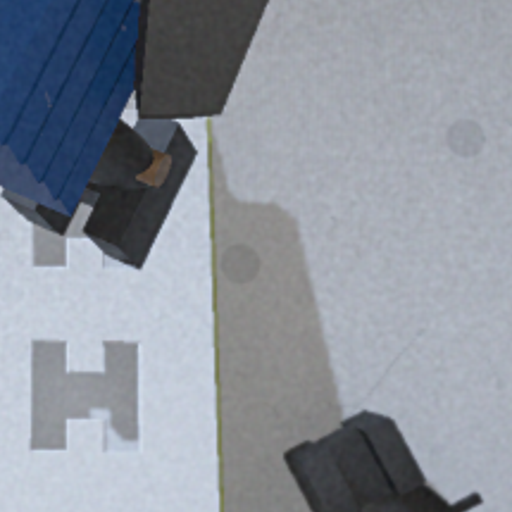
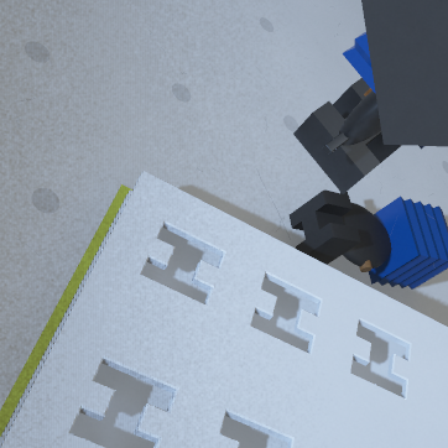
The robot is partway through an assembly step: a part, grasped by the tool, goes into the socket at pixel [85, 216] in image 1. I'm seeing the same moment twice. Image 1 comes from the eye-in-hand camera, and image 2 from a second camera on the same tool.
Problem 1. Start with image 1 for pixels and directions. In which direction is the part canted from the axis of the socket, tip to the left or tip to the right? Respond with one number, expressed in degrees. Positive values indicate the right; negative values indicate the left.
19
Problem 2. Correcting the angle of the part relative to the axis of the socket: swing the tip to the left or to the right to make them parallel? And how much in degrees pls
Left, 19°
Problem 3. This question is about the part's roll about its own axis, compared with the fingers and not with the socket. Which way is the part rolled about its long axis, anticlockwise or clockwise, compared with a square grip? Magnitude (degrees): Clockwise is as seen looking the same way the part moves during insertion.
Clockwise, 28°
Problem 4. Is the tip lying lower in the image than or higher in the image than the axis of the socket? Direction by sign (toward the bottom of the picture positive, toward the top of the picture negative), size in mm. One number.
11
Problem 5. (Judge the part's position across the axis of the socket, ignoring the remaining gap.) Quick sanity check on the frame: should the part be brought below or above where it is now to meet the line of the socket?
Above
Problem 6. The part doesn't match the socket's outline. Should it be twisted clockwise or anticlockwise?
anticlockwise
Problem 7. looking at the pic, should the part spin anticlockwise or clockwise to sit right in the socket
anticlockwise
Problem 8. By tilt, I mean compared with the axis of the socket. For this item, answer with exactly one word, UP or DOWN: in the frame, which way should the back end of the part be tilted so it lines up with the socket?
DOWN
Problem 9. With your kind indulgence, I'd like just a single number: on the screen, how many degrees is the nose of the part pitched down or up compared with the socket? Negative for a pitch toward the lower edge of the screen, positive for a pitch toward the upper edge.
-4°
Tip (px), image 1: (113, 189)
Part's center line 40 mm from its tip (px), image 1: (10, 66)
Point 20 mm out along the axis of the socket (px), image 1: (93, 184)
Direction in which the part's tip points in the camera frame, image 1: [0.34, 0.36, 0.87]
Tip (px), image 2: (342, 145)
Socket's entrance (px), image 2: (185, 262)
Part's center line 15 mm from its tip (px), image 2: (372, 116)
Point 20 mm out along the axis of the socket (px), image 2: (222, 216)
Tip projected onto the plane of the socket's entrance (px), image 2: (224, 280)
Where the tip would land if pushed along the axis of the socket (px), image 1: (86, 280)
